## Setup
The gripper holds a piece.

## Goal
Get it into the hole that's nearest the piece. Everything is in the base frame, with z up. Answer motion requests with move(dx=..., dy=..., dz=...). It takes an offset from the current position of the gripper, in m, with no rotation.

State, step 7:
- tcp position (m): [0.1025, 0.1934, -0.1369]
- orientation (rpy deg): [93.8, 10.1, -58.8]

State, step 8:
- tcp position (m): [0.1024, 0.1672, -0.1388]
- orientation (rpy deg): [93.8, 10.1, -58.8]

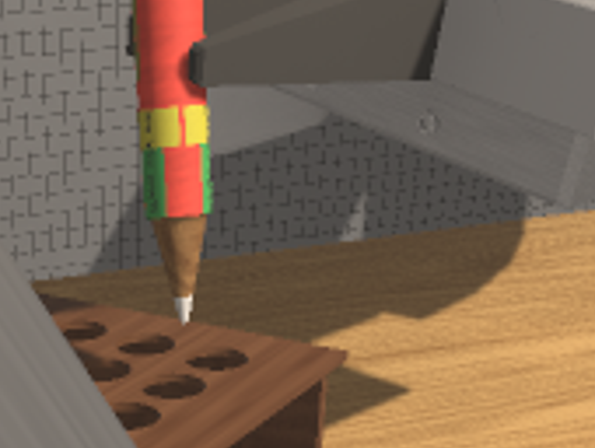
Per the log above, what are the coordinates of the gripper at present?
[0.1024, 0.1672, -0.1388]

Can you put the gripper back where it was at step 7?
move(dx=0.0001, dy=0.0262, dz=0.0019)
